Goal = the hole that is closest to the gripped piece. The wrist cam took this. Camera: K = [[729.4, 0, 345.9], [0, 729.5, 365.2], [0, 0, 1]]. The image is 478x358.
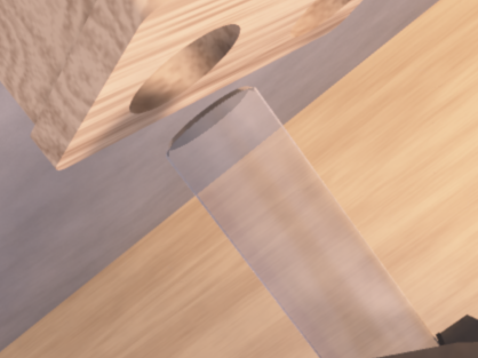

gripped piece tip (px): x=208, y=119
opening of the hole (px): x=185, y=70
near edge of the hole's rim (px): x=174, y=54
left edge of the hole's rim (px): x=131, y=112
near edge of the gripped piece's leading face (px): x=201, y=111
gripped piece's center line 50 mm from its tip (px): x=370, y=337
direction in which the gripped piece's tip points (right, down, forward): [-0.59, -0.78, -0.19]
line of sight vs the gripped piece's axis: 80°
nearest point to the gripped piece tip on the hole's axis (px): x=216, y=112
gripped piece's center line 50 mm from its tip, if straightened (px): x=369, y=338
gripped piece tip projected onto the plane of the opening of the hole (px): x=177, y=77
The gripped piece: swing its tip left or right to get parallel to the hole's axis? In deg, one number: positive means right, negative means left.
0
